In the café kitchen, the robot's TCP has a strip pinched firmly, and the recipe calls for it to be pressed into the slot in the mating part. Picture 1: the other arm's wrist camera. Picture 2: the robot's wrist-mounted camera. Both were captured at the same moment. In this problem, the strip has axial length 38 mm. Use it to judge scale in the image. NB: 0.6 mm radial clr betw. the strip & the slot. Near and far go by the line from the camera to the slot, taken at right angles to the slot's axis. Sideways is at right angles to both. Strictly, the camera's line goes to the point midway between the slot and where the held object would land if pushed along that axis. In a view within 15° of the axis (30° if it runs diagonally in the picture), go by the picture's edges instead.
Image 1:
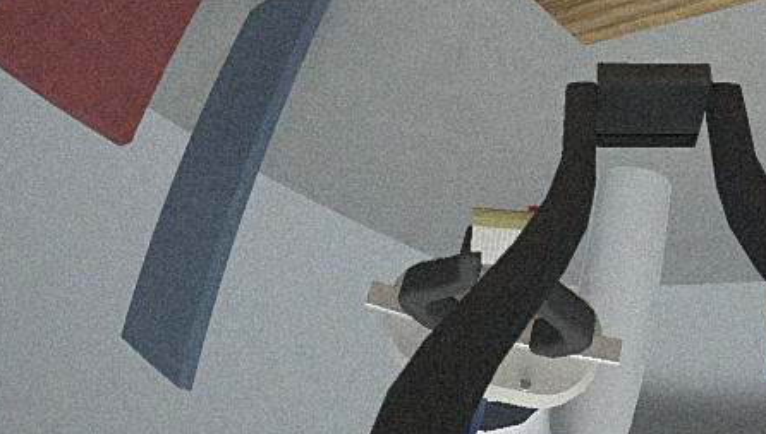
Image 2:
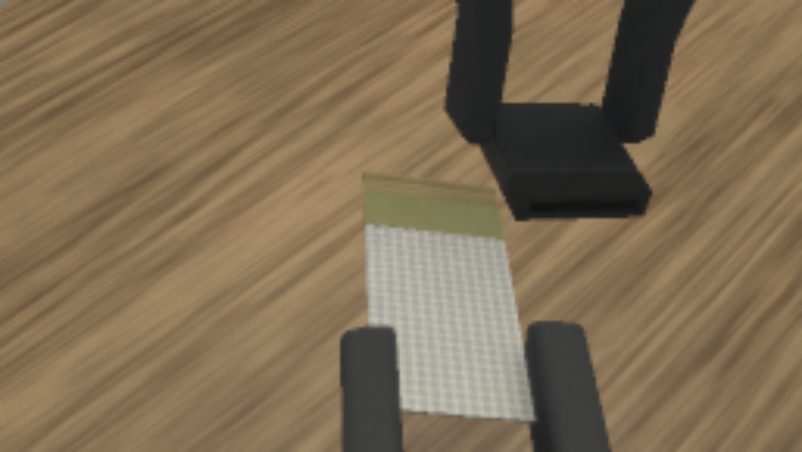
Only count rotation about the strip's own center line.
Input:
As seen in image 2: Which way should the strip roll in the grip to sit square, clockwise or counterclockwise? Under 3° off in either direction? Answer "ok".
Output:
Counterclockwise
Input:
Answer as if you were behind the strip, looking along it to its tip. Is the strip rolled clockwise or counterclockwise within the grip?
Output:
Clockwise
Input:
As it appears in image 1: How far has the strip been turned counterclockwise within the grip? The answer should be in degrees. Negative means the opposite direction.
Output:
10
